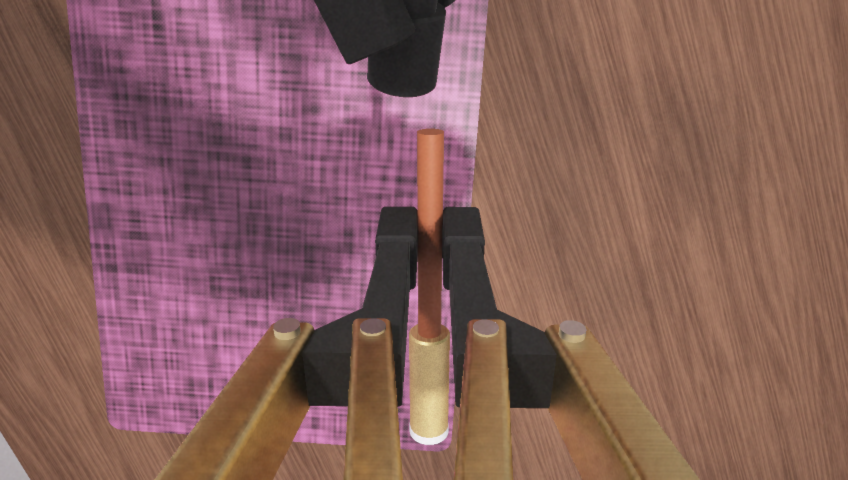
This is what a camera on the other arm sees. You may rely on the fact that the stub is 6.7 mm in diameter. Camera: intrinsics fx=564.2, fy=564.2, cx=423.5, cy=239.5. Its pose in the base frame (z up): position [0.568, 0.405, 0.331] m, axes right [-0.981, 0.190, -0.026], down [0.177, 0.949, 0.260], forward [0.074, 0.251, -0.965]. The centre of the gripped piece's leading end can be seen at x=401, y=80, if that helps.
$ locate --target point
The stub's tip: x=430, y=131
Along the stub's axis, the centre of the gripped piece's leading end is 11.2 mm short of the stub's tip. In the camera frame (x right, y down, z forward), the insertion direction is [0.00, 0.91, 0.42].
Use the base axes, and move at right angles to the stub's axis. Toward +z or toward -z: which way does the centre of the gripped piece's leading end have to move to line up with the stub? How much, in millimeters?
7 mm +z
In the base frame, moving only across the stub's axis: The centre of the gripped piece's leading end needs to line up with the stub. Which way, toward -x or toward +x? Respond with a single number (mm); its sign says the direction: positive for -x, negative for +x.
7
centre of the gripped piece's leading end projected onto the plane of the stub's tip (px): x=402, y=124
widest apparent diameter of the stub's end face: 27 px
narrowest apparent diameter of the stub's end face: 7 px
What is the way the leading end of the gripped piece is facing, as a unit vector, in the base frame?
[0.29, 0.84, -0.46]
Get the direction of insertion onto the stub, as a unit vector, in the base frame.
[0.19, 0.97, -0.17]
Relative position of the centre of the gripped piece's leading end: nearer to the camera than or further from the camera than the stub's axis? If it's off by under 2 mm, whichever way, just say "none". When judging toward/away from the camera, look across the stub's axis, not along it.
further
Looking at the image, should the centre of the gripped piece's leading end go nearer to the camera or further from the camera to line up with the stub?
nearer
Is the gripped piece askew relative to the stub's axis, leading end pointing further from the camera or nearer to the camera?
further
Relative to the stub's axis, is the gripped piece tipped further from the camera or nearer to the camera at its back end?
nearer
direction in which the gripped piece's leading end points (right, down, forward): [-0.11, 0.73, 0.68]
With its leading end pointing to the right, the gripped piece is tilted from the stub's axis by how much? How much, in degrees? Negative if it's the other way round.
-6
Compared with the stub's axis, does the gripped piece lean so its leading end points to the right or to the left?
left
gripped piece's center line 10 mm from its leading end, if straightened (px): x=401, y=38
